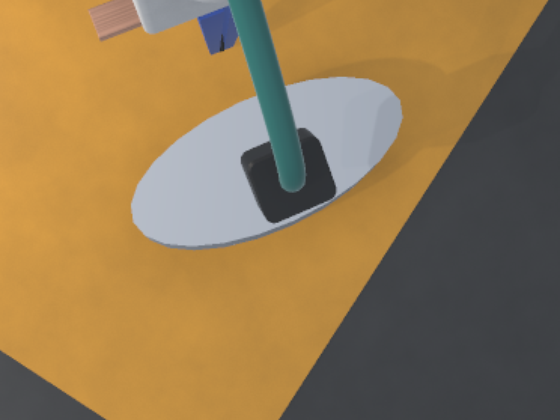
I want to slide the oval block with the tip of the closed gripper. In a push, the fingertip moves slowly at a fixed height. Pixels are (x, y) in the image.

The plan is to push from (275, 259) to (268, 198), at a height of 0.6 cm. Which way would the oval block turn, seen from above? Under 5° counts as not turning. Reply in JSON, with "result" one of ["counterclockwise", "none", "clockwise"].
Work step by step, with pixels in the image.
In the image, it goes mostly up.
The center of mass is at (266, 165).
The push's line passes through the center of mass.
Pushing up, through the center of mass, slides it with almost no turn.
Answer: {"result": "none"}
